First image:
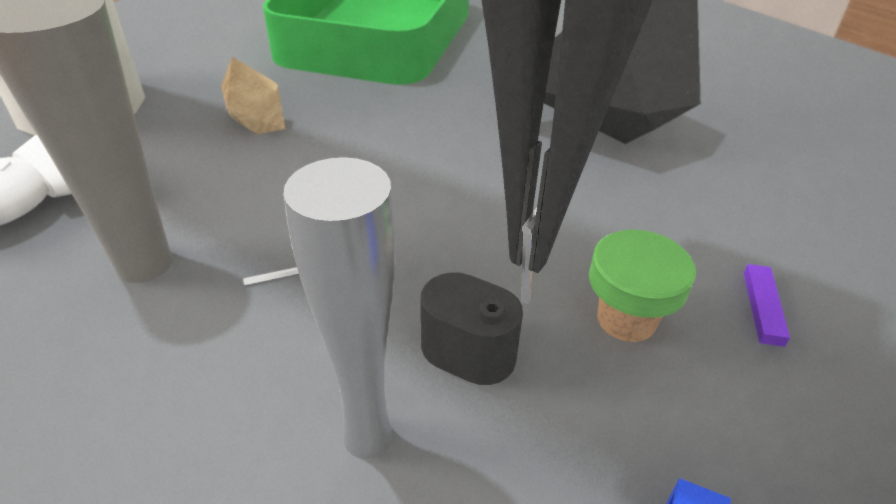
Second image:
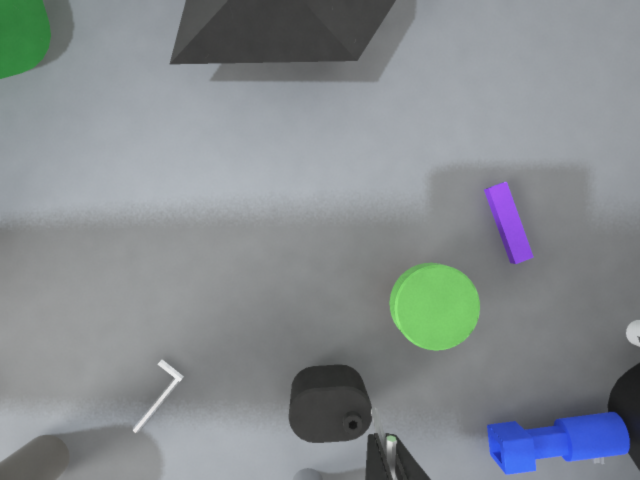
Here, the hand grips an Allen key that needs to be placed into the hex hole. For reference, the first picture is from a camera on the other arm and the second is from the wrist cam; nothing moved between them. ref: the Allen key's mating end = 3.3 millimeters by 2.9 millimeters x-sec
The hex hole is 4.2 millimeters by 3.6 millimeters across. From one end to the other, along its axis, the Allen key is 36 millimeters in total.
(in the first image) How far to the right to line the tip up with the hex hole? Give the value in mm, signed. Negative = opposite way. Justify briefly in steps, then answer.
Tip at (525, 300), hex hole at (492, 307)
Gap along the axis ≈ 1.8 mm
Pushed straight in, it lands at (525, 304)
Its miss has a component of 32.1 px to the right
Scale that way ≈ 3.0 px/mm
Offset = 32.1 / 3.0 = 10.7 mm
So: -10.7

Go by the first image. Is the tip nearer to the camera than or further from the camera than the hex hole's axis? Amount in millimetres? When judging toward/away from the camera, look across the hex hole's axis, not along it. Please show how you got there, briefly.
The first image: tip at (525, 300), hex hole at (492, 307)
The second image: tip at (374, 410), hex hole at (353, 425)
Let g be the gap along the axis, d the offset away from the first image's camera, and s the offset to the right in the first image
s ≈ 10.7 mm
In the first image it looks 3.4 mm out along the axis: 0.68 g + 0.73 d - 0.03 s = 3.4
In the second image it looks -3.6 mm out along the axis: 0.47 g - 0.87 d - 0.15 s = -3.6
Solving: g = 1.9 mm, d = 3.3 mm
So: Further, 3.3 mm

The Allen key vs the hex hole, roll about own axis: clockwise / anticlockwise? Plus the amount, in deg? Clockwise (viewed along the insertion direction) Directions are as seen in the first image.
Hard to tell from this view: somewhere between 27° clockwise and 3° anticlockwise. A closer look or another angle would help.

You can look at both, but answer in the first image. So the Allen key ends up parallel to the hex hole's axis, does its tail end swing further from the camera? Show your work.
If it were straight, the Allen key would be seen about 44° from end-on
It's seen about 39° from end-on
Its tail end leans 44 - 39 = 5° nearer to the camera, so its tip points further from the camera
So: Yes

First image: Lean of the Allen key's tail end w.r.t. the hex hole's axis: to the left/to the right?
Left

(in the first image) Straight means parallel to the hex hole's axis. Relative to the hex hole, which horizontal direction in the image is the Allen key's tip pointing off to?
Right

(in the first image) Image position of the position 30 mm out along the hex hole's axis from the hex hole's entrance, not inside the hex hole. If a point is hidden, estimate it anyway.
(498, 239)

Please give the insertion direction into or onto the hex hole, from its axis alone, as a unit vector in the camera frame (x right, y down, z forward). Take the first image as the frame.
[-0.02, 0.74, 0.67]

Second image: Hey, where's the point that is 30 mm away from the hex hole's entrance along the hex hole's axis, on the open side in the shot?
(363, 470)

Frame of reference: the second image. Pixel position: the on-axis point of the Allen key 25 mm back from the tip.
(384, 451)

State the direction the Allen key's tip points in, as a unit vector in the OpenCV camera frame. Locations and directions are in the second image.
[0.00, -0.15, 0.99]

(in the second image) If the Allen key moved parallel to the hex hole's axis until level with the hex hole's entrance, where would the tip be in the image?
(373, 408)

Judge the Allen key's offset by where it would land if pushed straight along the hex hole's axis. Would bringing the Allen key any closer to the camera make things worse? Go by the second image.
Yes
